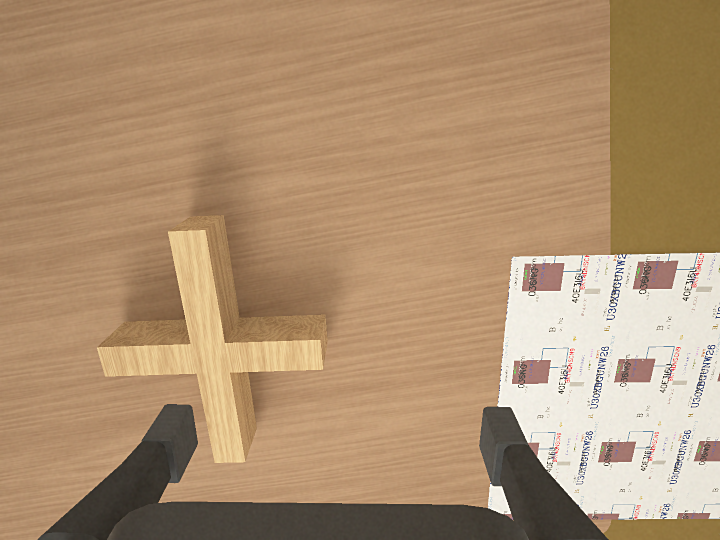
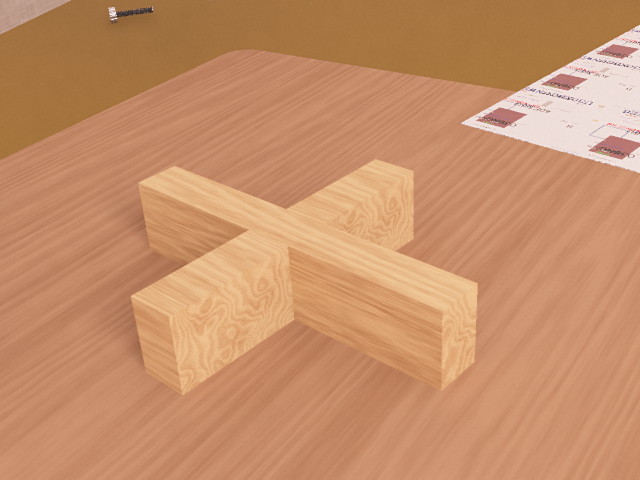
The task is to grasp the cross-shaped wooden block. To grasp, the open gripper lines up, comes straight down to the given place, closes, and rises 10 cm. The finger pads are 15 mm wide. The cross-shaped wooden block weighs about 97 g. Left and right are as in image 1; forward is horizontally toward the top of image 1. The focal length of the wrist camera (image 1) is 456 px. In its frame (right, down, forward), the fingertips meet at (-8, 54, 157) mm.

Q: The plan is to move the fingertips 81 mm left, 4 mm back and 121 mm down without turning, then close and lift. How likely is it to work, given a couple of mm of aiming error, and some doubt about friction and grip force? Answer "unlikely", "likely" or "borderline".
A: likely

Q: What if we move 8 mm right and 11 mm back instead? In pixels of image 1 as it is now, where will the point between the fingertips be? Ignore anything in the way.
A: (360, 452)

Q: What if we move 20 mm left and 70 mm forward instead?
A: (264, 228)

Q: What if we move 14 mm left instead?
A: (296, 425)

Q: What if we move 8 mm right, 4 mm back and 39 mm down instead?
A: (362, 371)
